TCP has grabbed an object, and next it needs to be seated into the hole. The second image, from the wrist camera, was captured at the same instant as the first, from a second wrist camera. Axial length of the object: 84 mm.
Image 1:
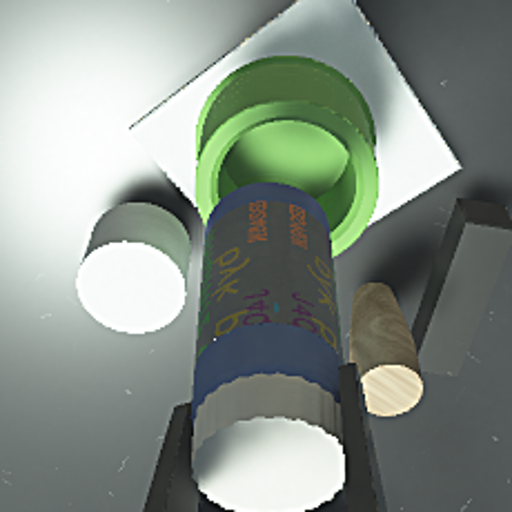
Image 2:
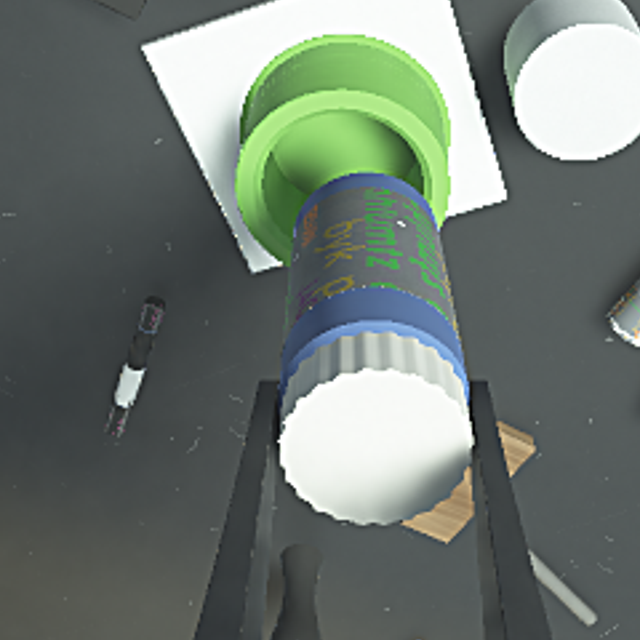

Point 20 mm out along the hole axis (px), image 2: (340, 232)
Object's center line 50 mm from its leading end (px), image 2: (371, 346)

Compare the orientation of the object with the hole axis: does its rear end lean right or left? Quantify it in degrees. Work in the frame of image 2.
Right, 1 deg

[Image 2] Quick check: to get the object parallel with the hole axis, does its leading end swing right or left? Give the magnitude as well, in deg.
Right, 1 deg
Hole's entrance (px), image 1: (286, 190)
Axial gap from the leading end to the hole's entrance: 22 mm
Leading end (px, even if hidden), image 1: (267, 231)
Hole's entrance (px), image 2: (342, 192)
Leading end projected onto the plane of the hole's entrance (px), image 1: (267, 195)
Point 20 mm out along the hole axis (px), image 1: (288, 223)
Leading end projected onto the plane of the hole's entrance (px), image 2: (366, 192)

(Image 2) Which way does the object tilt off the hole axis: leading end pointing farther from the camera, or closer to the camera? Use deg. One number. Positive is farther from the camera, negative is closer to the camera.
+6

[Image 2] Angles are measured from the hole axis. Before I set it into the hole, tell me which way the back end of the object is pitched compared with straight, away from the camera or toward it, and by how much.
Toward the camera by 6°
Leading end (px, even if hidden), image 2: (365, 237)
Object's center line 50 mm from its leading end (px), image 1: (269, 356)
